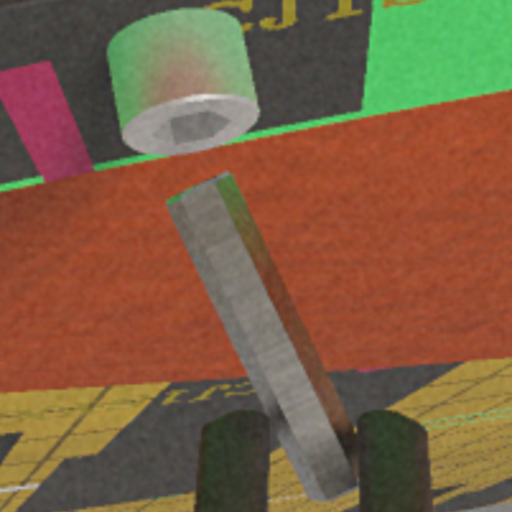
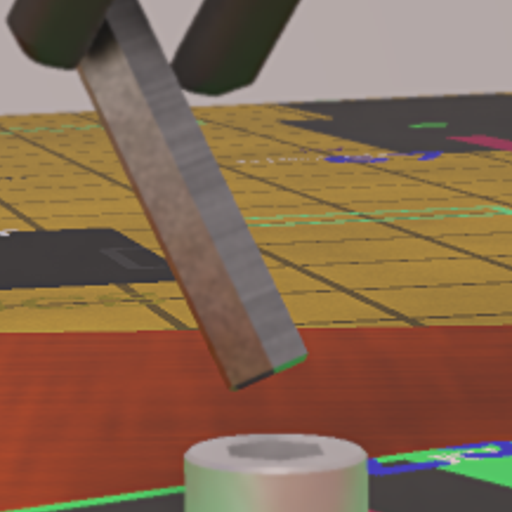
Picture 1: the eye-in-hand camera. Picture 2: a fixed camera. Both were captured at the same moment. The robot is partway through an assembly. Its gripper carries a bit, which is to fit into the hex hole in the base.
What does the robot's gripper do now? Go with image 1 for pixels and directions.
Swing the bit's back end 14 degrees left and 22 degrees closer to the camera, pivoting on its leading end. Twist it 5 degrees clockwise, as seen from its back end. Move the bit 0.1 cm right and 0.1 cm closer to the camera. Then push it straight in.
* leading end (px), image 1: (196, 185)
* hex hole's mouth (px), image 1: (191, 128)
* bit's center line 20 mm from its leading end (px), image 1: (280, 358)
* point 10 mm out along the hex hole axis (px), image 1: (209, 218)
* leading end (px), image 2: (269, 376)
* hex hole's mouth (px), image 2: (274, 450)
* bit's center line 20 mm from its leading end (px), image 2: (163, 153)
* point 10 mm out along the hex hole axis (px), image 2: (272, 327)
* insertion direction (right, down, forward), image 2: [0.04, 0.99, 0.10]
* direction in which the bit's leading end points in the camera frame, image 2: [0.41, 0.90, -0.14]
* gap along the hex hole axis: 0.6 cm
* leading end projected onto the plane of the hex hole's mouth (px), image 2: (271, 446)
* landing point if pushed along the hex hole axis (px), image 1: (186, 134)
